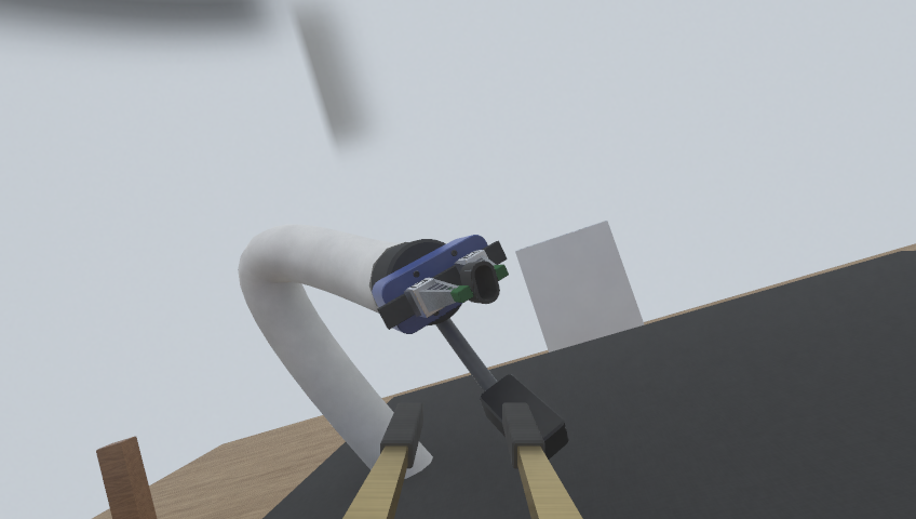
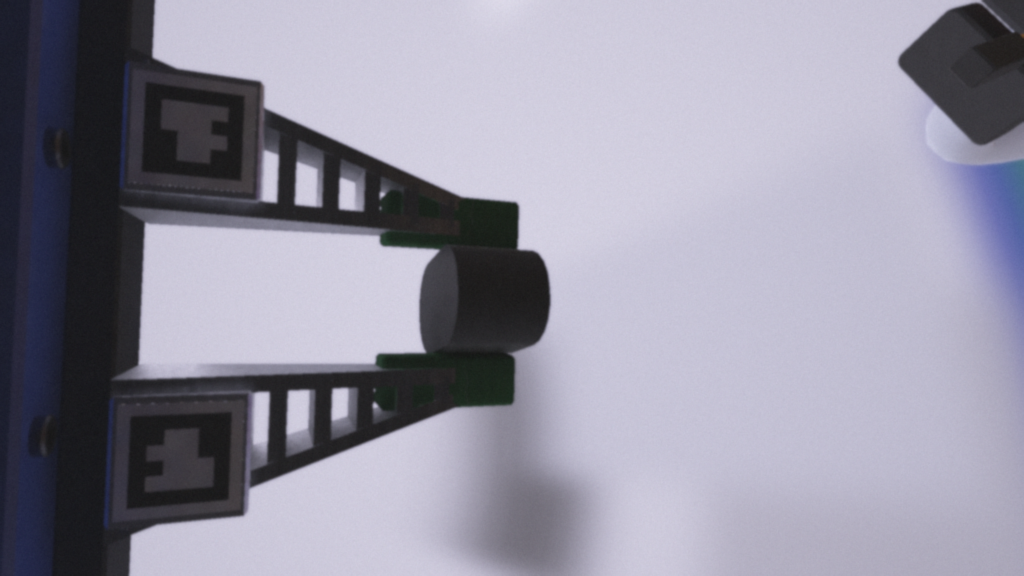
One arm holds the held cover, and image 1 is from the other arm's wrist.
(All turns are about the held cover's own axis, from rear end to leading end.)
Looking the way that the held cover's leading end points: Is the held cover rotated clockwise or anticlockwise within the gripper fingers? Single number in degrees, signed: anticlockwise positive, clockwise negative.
12.7
